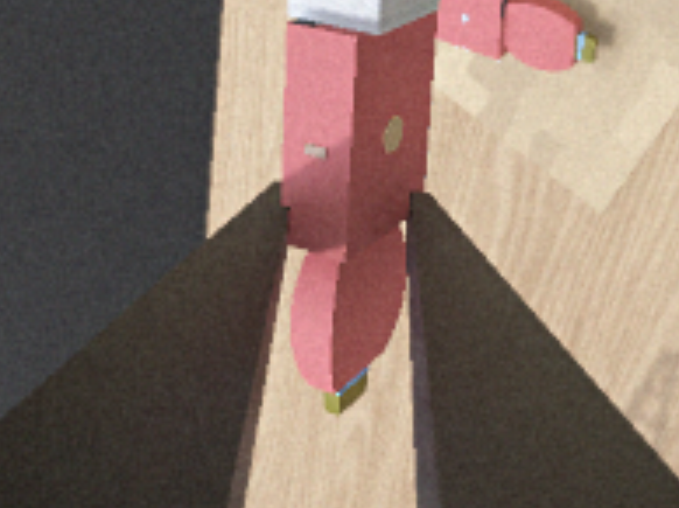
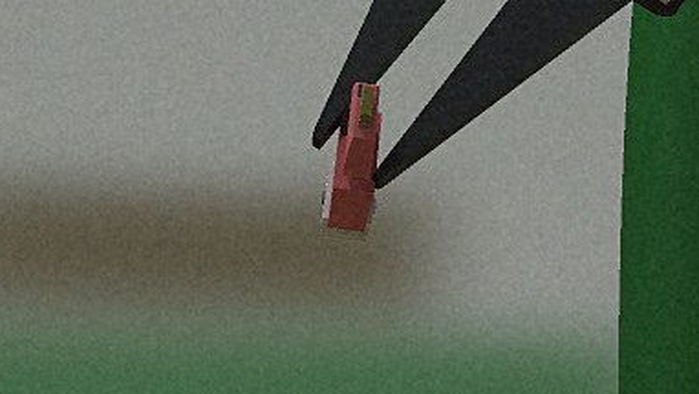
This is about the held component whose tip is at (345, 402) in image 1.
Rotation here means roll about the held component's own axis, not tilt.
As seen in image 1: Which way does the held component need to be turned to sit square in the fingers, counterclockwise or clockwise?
counterclockwise
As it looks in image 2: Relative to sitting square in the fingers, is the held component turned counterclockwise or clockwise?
counterclockwise
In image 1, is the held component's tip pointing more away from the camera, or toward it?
away
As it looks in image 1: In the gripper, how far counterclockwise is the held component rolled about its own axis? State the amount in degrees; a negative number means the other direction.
-30
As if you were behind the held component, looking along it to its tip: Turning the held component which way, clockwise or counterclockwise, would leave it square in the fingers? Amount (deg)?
30° counterclockwise
